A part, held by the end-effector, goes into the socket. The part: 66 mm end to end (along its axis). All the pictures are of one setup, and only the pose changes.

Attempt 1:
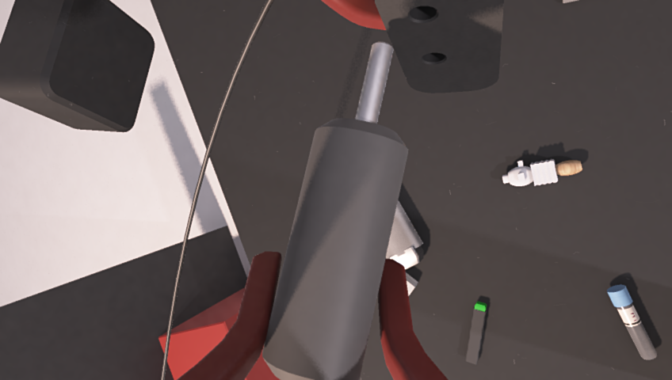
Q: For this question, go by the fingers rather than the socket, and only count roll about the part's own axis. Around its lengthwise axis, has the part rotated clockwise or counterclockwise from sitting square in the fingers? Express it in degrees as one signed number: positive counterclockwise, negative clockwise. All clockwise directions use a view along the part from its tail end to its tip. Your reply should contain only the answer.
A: 0
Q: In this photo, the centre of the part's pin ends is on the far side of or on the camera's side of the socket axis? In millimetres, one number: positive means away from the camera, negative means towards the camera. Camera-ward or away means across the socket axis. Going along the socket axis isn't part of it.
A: +1.8
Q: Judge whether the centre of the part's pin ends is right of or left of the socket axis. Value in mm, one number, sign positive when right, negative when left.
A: -10.8
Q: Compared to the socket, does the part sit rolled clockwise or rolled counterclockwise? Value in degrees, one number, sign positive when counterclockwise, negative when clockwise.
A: -20
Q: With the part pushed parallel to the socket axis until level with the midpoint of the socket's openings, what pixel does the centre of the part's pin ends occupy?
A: (379, 43)

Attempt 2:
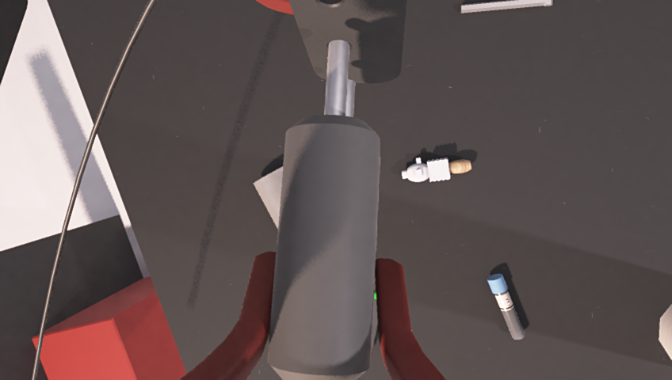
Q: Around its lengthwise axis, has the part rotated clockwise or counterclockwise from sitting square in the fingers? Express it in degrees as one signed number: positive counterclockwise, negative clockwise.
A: +7
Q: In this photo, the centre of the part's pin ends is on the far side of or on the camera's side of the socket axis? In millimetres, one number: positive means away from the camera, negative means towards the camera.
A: +6.7
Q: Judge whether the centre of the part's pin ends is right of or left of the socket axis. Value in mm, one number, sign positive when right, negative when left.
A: +2.4
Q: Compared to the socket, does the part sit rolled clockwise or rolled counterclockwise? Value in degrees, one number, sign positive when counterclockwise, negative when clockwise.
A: 0
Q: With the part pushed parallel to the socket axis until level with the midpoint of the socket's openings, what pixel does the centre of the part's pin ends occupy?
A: (344, 41)
